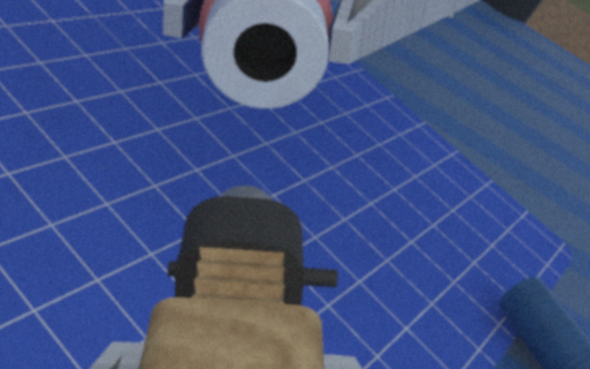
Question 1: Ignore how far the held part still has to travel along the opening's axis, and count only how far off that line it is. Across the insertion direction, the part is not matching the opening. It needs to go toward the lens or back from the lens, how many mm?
Toward the lens, 15.1 mm.

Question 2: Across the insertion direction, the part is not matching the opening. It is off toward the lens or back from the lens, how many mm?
Back from the lens, 15.1 mm.

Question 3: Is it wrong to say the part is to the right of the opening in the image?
Yes
